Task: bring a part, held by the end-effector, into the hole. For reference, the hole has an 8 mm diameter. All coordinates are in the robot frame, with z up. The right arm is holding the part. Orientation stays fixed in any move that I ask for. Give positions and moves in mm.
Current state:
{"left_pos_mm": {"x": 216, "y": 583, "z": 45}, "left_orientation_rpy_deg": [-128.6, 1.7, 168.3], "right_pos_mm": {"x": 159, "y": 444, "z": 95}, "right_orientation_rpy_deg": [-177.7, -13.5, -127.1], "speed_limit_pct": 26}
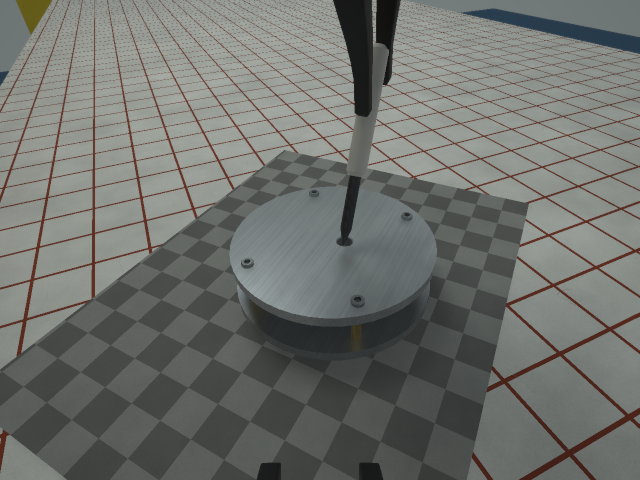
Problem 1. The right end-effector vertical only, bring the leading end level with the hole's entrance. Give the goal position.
{"x": 159, "y": 444, "z": 92}
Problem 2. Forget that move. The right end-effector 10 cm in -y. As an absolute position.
{"x": 159, "y": 344, "z": 95}
